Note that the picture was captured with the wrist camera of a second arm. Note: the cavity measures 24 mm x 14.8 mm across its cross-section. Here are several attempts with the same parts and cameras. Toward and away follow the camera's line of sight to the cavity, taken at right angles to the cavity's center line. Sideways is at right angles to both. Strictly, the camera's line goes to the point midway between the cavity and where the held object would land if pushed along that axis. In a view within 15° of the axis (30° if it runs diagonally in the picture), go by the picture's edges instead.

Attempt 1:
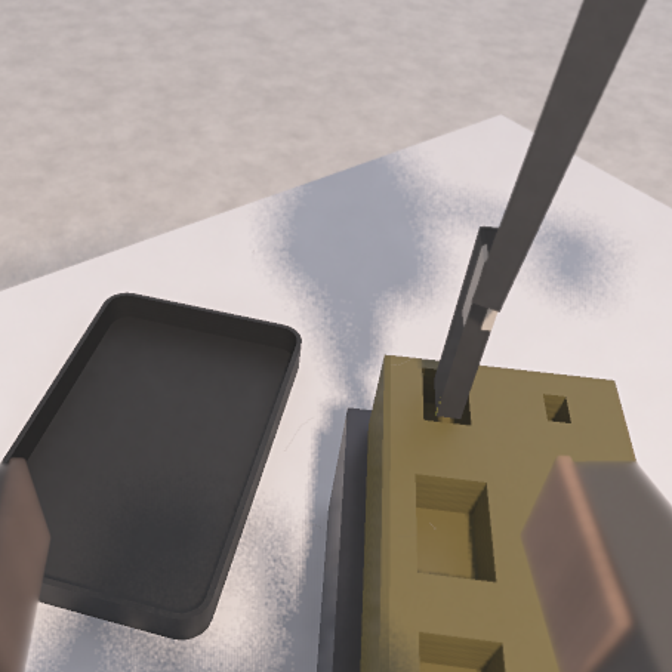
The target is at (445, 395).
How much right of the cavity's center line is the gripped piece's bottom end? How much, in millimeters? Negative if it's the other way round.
+0.6

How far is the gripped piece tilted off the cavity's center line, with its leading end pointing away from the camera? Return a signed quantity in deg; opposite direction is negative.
-0.5

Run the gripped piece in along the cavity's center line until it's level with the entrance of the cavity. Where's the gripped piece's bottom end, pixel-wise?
(446, 401)

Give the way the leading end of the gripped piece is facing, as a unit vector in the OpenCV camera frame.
[-0.04, 0.67, 0.74]

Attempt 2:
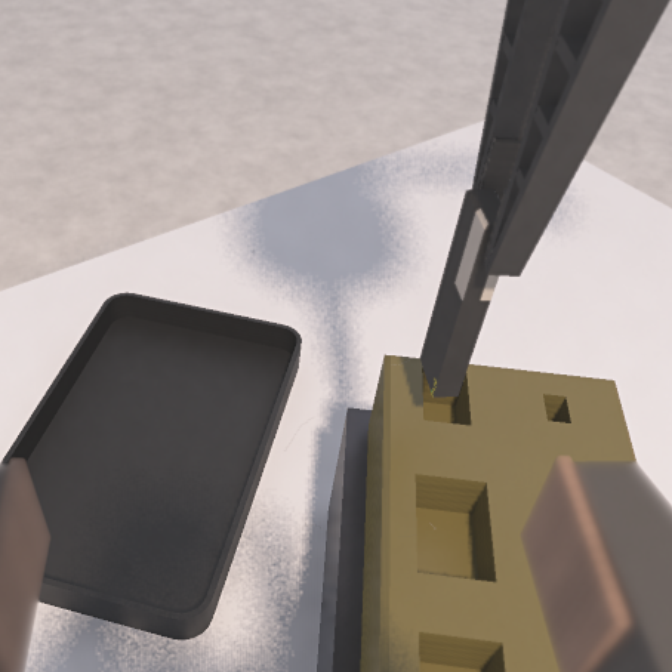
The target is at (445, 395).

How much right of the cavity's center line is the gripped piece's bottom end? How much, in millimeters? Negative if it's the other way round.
-3.9

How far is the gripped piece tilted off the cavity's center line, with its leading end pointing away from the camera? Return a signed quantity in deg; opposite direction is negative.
+0.5

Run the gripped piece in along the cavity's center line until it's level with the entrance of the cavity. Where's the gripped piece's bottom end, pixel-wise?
(427, 413)

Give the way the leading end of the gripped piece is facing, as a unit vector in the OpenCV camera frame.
[-0.04, 0.66, 0.75]

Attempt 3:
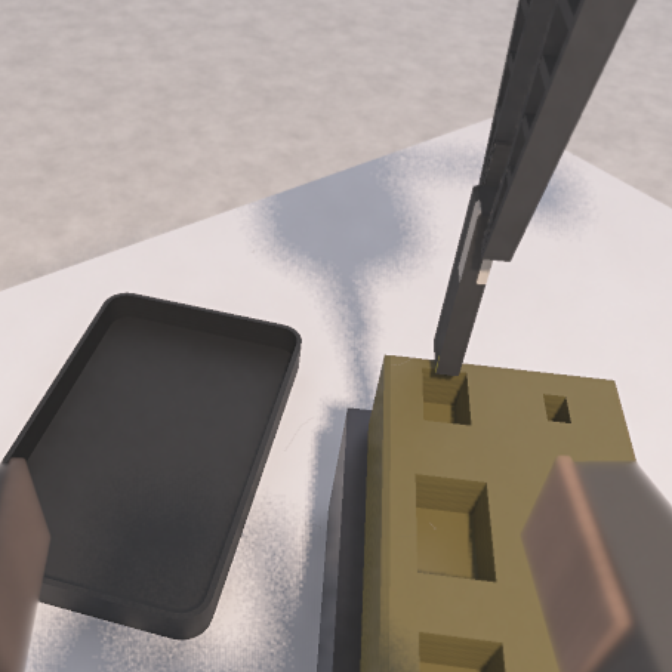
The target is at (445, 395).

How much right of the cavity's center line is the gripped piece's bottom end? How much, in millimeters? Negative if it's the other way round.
-3.6

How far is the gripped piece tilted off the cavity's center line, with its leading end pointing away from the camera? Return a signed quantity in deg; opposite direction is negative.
-2.1

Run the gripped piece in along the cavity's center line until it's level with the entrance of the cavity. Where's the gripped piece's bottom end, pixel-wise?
(444, 362)

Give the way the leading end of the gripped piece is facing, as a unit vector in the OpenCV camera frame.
[-0.03, 0.70, 0.72]

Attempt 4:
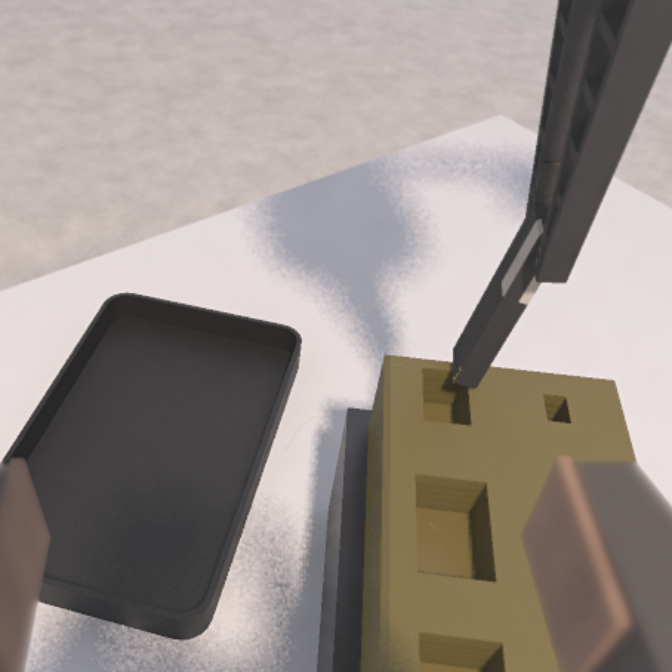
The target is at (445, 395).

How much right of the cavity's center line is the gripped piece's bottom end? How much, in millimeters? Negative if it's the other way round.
+2.7

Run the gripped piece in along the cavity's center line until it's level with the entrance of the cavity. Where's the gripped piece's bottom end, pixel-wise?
(462, 373)

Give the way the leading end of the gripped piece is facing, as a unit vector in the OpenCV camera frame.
[-0.20, 0.64, 0.74]

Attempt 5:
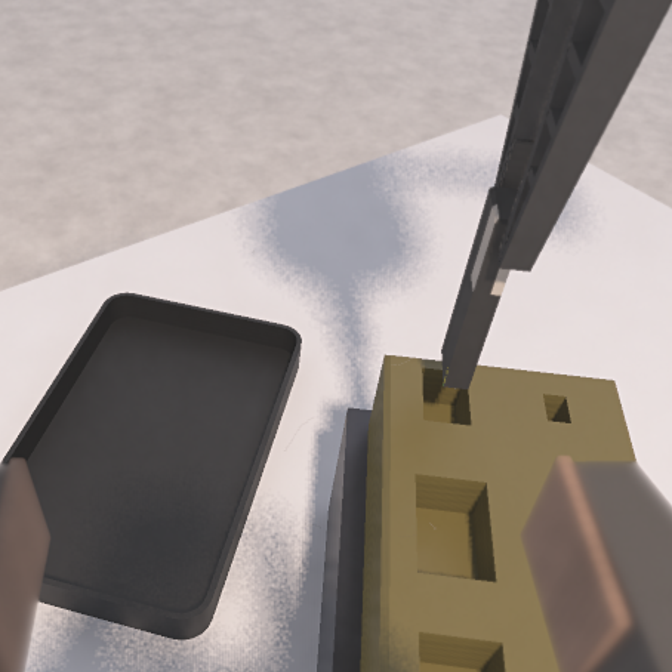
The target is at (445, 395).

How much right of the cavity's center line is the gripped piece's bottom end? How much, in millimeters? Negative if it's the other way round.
0.0

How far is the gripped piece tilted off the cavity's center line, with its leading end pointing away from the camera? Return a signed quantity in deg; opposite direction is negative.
0.0

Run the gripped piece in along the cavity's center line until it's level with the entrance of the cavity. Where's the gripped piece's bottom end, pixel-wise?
(445, 395)

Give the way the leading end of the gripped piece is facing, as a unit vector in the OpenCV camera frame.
[-0.04, 0.67, 0.75]

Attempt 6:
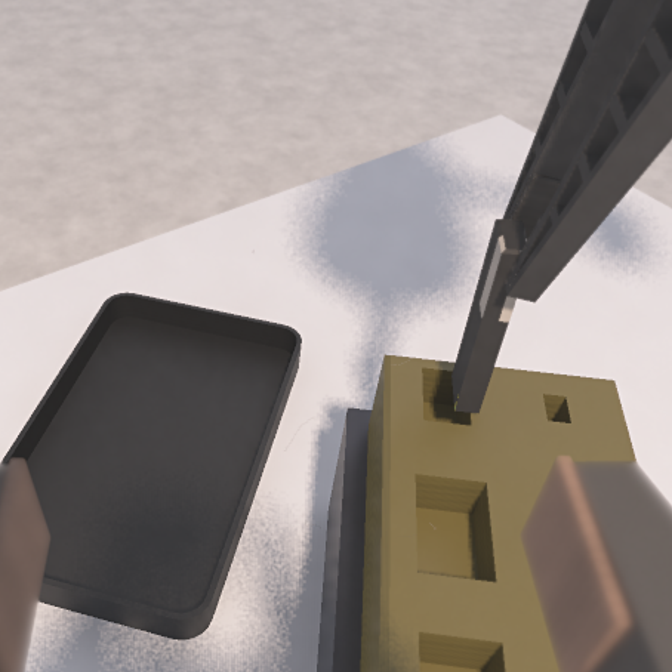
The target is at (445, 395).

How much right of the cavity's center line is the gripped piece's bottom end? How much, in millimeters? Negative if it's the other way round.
+5.5

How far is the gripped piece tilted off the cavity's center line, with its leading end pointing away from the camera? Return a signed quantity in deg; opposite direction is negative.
-1.8

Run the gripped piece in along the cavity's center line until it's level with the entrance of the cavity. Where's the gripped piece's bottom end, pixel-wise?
(464, 397)

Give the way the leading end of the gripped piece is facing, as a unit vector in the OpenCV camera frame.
[-0.02, 0.70, 0.72]

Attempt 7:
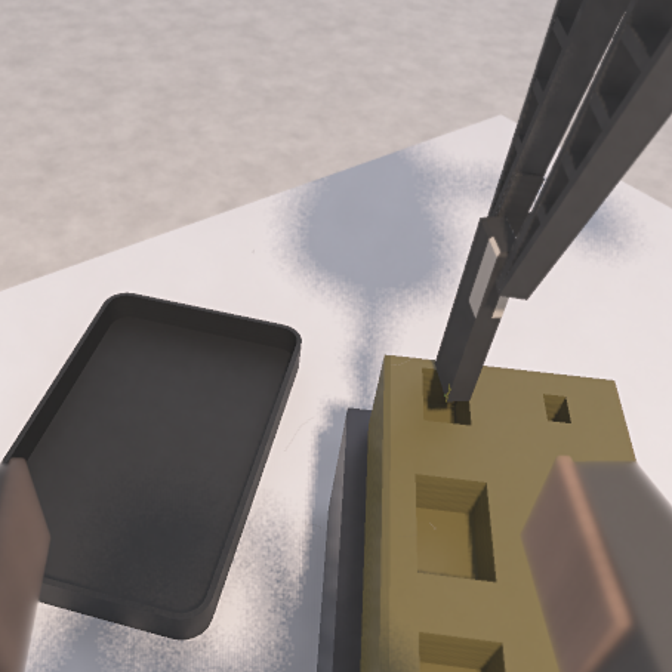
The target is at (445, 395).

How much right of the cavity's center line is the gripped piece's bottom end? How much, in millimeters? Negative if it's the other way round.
+0.4

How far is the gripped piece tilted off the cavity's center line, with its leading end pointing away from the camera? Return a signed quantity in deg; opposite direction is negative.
+3.0

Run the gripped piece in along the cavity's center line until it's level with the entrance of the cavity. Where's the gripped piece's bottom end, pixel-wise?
(450, 385)

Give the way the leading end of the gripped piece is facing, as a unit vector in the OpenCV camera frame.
[-0.03, 0.62, 0.78]

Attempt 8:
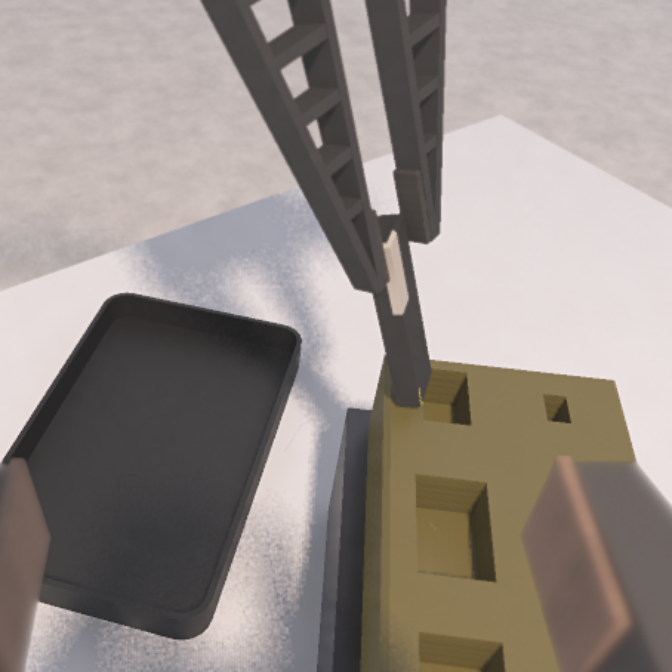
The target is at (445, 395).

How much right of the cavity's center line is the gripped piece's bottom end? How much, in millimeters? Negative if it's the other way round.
-9.6

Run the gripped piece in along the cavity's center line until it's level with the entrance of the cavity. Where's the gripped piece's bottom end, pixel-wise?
(414, 393)

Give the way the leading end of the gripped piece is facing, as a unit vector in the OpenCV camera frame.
[0.28, 0.71, 0.64]
